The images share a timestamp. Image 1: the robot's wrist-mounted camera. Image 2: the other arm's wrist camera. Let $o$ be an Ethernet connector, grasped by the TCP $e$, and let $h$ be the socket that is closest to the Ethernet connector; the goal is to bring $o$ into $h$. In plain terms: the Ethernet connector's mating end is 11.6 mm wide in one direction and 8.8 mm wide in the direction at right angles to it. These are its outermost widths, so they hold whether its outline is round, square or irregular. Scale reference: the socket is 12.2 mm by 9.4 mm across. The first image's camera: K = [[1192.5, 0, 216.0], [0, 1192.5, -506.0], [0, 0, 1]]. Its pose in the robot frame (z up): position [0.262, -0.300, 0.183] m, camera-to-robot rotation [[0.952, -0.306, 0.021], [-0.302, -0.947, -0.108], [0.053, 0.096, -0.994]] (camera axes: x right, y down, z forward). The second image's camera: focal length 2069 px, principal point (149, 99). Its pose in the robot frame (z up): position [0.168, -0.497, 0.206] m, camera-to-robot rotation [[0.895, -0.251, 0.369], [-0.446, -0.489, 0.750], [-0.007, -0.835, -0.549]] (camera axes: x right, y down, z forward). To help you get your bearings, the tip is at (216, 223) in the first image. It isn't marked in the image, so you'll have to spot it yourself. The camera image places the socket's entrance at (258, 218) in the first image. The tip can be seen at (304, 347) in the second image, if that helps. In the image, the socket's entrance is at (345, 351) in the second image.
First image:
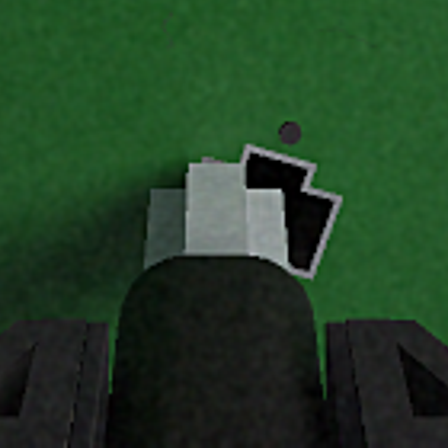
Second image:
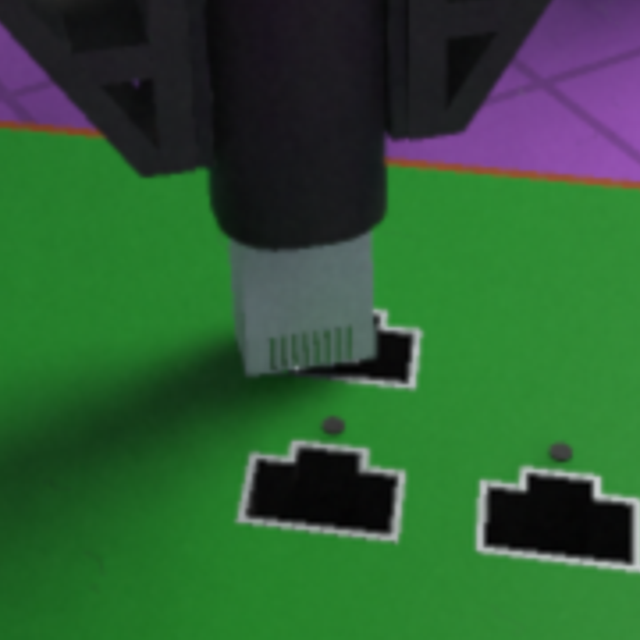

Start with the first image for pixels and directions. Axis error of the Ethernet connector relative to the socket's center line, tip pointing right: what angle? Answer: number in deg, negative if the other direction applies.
2.5
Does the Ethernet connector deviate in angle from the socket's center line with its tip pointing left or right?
right
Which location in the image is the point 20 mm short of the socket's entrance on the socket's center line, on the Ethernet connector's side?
(282, 409)
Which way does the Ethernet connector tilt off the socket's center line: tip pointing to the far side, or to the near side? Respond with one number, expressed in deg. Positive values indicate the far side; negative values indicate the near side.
5.8
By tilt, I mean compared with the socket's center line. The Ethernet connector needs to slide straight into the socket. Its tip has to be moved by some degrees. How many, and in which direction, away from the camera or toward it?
5.8 degrees, toward the camera.
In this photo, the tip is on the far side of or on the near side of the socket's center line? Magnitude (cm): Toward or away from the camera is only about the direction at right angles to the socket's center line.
near side, 0.05 cm
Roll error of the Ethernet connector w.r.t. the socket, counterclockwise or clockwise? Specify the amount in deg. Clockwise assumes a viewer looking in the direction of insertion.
counterclockwise, 18.9°
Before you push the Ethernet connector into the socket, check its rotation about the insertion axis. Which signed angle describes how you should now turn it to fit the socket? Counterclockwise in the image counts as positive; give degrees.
-18.9°
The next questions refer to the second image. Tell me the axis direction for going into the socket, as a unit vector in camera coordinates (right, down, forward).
[0.01, 0.84, 0.55]
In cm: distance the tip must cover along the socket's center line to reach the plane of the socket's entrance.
0.08 cm
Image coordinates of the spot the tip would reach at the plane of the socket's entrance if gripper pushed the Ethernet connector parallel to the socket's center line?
(303, 354)
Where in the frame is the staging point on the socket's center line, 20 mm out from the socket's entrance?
(355, 172)
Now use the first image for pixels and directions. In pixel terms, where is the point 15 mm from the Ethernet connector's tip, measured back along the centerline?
(216, 343)
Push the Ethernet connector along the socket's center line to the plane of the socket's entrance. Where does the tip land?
(216, 217)
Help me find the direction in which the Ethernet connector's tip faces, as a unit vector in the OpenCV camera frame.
[0.00, 0.00, 1.00]
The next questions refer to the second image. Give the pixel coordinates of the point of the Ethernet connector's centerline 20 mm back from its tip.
(295, 158)
